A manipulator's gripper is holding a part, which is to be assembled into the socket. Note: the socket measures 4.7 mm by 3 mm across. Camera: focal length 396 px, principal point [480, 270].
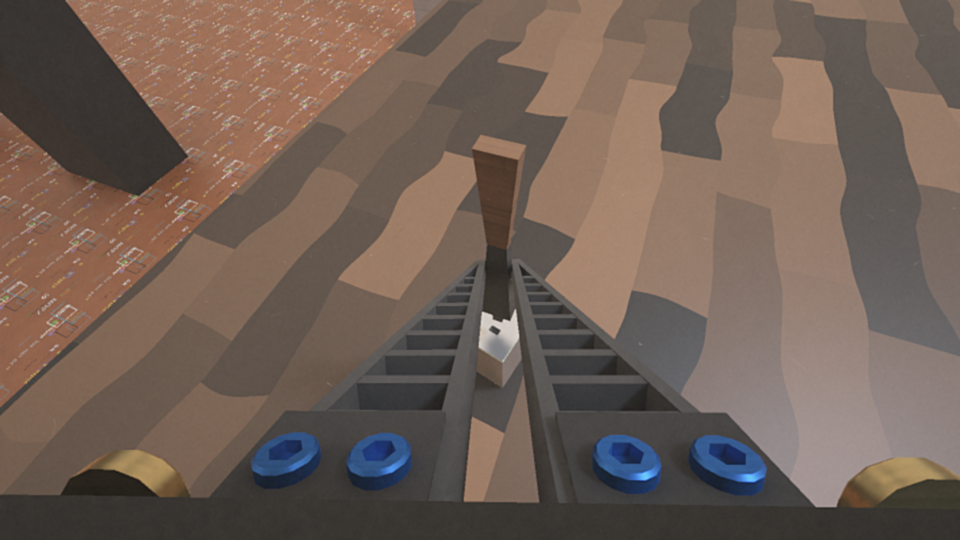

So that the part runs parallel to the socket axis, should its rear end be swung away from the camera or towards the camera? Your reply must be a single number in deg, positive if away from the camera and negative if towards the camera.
1

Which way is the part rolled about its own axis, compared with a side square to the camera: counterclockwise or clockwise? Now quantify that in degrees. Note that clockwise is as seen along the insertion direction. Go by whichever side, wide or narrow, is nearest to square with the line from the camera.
21° clockwise

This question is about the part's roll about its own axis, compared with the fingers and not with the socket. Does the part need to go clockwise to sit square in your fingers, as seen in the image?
No

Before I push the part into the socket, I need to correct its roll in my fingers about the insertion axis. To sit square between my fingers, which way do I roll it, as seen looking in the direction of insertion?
Counterclockwise

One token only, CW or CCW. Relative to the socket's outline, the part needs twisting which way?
CW

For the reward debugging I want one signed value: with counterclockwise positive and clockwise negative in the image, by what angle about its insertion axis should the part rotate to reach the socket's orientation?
-12°
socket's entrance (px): [494, 330]
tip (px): [498, 318]
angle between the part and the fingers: 49°
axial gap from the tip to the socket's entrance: 9 mm
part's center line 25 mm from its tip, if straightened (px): [497, 284]
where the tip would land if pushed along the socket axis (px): [498, 328]
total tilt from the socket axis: 1°
